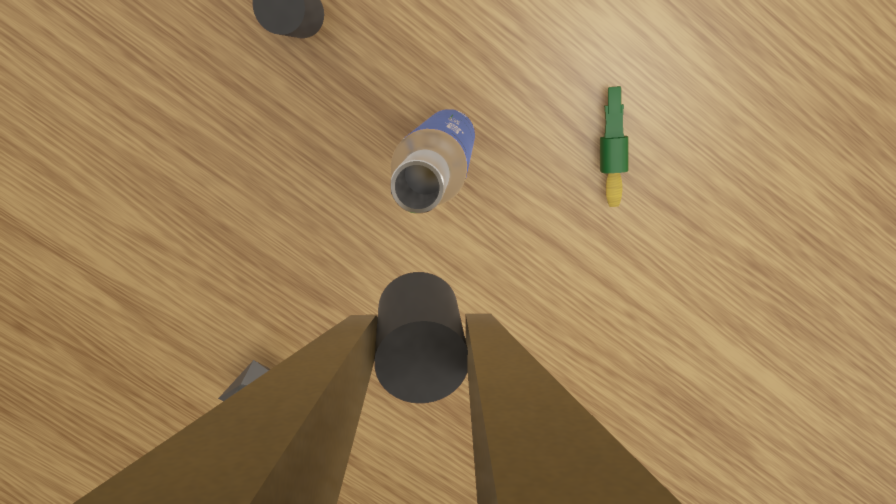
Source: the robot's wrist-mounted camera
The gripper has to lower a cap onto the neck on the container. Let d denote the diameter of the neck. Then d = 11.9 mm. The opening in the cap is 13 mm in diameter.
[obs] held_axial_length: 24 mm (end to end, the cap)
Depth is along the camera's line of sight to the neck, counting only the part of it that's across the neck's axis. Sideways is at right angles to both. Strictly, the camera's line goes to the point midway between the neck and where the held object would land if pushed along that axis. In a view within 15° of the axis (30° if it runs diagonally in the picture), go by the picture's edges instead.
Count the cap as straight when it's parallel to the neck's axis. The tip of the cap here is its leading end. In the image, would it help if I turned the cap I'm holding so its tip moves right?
Yes
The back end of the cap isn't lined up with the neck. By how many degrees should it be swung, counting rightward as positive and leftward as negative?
-9°
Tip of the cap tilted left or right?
Left
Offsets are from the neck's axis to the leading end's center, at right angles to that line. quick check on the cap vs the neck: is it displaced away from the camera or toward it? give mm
away from the camera, 25.2 mm
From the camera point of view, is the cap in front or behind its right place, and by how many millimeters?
Behind, 25.2 mm
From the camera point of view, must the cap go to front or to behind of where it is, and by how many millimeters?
To front, 25.2 mm
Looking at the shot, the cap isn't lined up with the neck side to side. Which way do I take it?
Left
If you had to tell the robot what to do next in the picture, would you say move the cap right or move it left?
I'd say move it left.
